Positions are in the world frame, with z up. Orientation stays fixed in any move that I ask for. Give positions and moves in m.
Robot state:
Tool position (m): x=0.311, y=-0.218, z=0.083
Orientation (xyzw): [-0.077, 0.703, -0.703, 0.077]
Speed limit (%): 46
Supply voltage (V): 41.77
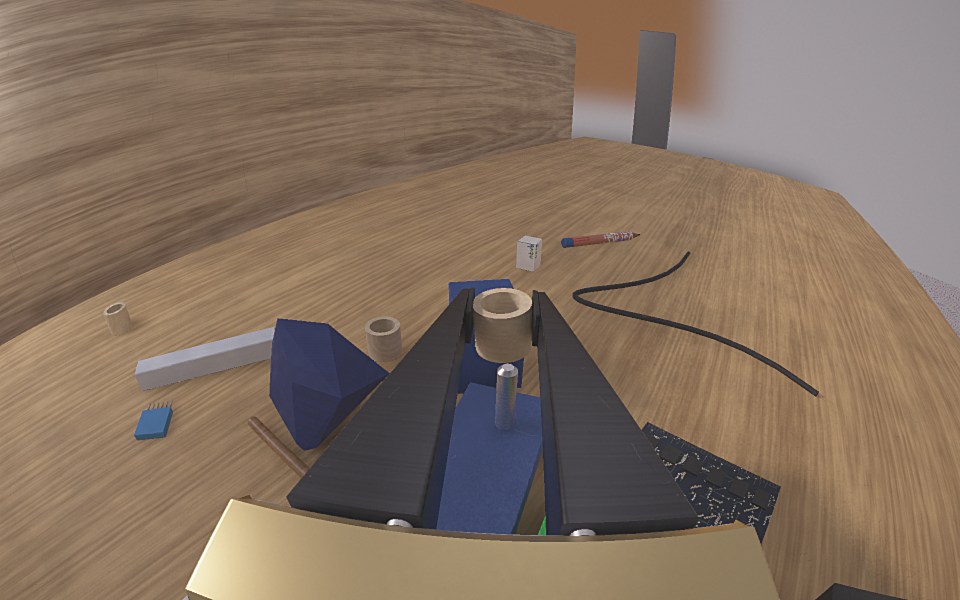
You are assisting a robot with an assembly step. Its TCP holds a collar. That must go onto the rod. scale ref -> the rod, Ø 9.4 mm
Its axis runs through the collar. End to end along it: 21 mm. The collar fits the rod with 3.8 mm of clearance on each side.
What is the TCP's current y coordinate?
-0.218

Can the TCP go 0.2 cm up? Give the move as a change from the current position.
x=0.000, y=0.000, z=0.002

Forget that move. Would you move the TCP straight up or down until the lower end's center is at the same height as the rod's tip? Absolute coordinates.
x=0.311, y=-0.218, z=0.069
